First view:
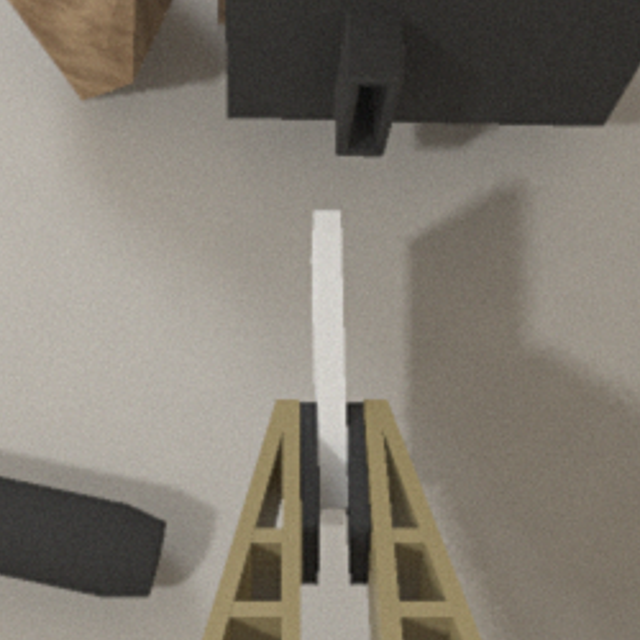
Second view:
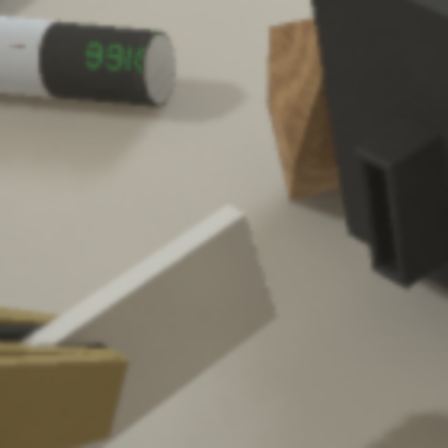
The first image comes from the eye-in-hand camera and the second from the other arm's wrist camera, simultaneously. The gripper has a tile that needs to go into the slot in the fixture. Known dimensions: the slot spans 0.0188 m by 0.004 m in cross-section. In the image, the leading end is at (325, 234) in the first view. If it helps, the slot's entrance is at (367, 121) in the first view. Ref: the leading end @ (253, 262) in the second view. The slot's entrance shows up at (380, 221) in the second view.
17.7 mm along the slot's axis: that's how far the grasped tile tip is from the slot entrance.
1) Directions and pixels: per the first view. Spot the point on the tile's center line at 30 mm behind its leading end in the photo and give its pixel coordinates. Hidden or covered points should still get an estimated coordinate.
(330, 447)
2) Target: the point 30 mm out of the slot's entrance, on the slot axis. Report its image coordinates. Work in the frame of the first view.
(370, 321)
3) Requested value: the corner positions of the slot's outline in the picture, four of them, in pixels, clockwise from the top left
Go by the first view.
(359, 86), (389, 87), (373, 152), (347, 152)
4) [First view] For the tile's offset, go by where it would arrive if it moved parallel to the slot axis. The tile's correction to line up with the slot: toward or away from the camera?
Away
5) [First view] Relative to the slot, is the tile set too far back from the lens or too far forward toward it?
Too far forward toward the lens, 1.3 mm.
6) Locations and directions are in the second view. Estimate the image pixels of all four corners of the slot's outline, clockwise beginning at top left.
(362, 161), (383, 172), (397, 278), (377, 267)
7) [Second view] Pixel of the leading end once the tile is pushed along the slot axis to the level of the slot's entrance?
(349, 201)
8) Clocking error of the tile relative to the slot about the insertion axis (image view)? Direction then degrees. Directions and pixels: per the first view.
CCW 3 deg
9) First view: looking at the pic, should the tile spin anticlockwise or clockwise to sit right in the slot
clockwise
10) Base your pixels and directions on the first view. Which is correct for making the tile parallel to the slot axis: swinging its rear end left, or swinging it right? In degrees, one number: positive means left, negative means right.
1
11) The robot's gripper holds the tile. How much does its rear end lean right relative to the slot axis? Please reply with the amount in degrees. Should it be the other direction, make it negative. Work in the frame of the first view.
1
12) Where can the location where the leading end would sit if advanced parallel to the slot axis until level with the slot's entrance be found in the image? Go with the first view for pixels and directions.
(324, 118)
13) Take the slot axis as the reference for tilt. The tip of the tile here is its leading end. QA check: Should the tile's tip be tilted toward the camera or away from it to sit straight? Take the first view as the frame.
The tip should be tilted 3° away from the camera.
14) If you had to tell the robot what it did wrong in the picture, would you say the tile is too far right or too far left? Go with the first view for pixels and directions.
I'd say it's too far left.
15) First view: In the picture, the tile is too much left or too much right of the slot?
Too much left
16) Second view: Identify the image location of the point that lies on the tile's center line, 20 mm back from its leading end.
(135, 346)
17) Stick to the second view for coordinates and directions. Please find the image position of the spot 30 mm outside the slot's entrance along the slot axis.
(212, 331)
